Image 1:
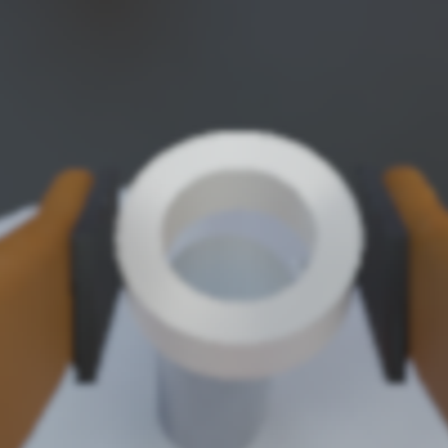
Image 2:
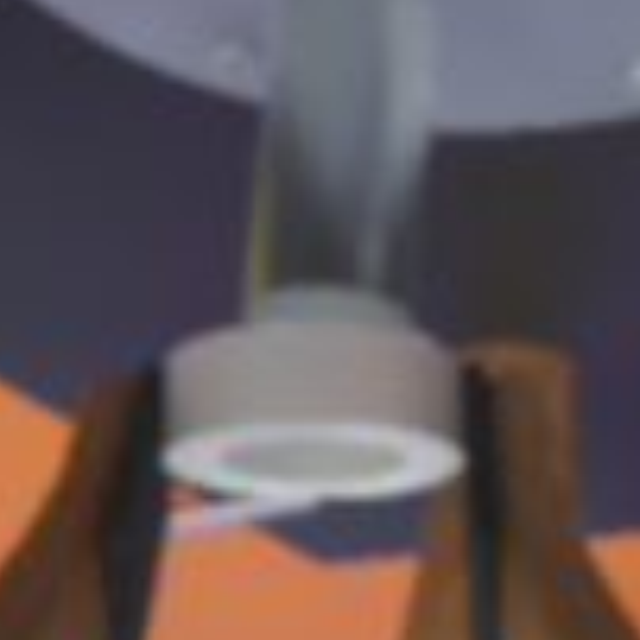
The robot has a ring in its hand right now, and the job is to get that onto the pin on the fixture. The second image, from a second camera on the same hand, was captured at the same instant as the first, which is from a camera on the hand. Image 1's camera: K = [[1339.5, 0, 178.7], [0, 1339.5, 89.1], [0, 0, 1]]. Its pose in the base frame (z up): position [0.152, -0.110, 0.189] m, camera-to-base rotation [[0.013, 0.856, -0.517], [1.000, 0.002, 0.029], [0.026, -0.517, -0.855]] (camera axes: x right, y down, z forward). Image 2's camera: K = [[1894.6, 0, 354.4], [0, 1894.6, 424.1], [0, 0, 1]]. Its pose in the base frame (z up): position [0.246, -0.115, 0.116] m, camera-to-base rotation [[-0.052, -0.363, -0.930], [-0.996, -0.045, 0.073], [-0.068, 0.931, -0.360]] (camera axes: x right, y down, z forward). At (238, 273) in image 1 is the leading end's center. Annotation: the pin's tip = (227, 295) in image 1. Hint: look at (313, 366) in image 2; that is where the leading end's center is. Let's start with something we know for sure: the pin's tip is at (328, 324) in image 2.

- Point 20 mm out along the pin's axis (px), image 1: (238, 218)
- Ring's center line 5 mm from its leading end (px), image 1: (238, 250)
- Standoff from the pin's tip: 4 mm
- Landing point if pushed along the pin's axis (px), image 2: (317, 329)
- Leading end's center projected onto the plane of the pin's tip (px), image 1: (236, 285)
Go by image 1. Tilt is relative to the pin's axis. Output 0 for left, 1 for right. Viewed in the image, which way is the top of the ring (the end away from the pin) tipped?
0
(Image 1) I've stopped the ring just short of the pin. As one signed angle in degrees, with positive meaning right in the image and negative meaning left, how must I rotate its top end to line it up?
5°
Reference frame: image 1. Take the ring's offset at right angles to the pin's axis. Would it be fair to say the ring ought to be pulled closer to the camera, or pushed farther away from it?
pulled
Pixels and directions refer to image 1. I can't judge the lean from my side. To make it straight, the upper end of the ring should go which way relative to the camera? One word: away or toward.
toward
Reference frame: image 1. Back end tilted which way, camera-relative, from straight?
Away from the camera.
